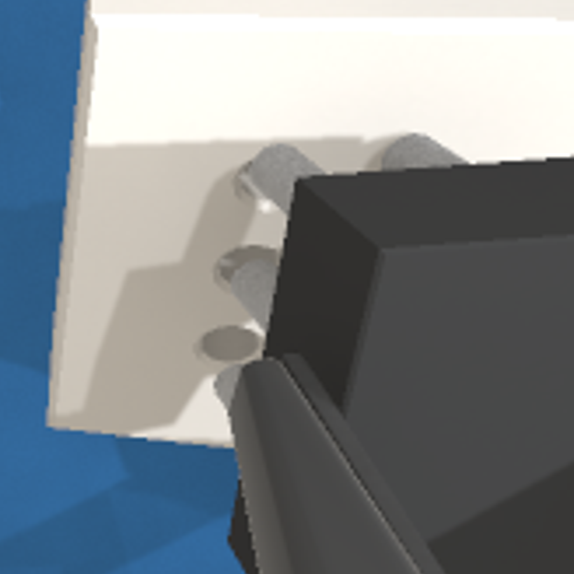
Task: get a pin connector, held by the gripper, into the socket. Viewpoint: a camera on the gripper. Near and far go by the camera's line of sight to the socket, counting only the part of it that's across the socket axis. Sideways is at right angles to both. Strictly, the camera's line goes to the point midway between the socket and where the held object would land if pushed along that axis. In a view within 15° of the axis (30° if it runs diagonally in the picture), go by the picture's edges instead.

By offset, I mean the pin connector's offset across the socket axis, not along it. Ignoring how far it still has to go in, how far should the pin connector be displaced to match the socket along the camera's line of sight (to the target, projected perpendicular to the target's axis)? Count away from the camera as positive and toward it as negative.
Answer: +5 mm
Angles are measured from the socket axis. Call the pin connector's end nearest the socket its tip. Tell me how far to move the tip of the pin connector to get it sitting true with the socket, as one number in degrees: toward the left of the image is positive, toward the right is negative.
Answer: -20°
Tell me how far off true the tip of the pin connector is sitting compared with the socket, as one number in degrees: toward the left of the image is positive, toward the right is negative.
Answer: 20°
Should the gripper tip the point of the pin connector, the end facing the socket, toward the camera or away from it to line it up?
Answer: Toward the camera
